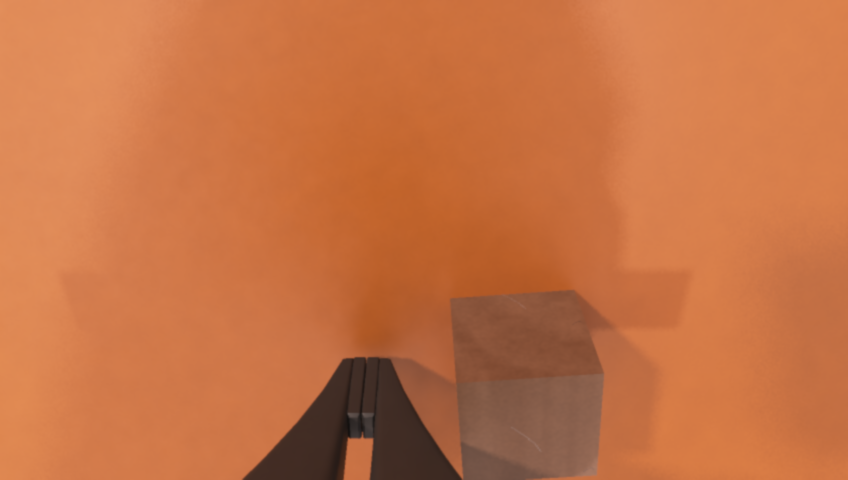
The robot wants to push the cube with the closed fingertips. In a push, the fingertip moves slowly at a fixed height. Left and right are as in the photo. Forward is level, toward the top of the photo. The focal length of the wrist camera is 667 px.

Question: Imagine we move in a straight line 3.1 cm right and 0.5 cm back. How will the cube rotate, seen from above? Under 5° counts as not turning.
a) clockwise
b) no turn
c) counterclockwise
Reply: c
